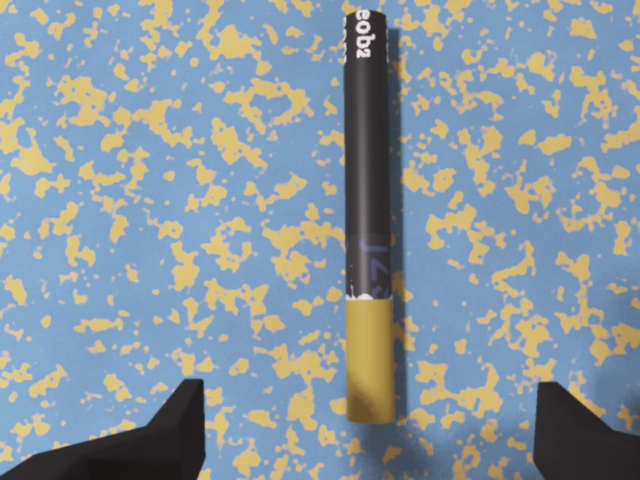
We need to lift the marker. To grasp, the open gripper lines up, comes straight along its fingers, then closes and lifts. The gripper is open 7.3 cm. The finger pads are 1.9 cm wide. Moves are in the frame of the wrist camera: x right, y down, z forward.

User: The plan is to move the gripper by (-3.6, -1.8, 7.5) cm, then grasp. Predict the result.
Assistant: A finger hits the marker on the way in.

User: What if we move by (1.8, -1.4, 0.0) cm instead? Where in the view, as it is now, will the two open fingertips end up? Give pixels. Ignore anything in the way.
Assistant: (284, 354) and (615, 357)

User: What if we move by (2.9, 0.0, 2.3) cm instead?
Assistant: (333, 394) and (617, 396)

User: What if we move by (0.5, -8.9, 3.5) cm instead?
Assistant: (247, 63) and (509, 64)

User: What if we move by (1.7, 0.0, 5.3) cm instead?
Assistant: (291, 369) and (529, 371)

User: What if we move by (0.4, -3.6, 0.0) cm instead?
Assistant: (224, 256) and (554, 258)

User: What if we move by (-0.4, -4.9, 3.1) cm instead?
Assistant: (212, 205) and (480, 206)
